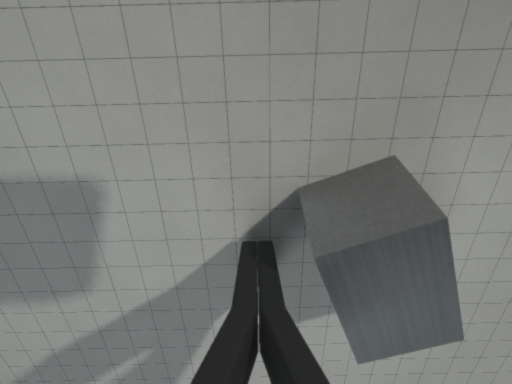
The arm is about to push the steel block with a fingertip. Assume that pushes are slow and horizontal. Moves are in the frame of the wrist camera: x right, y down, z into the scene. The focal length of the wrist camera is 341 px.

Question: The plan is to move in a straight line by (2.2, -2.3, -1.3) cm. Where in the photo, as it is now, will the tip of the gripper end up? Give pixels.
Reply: (333, 197)

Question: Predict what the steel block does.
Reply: It slides, and turns clockwise by about 35° (seen from above).
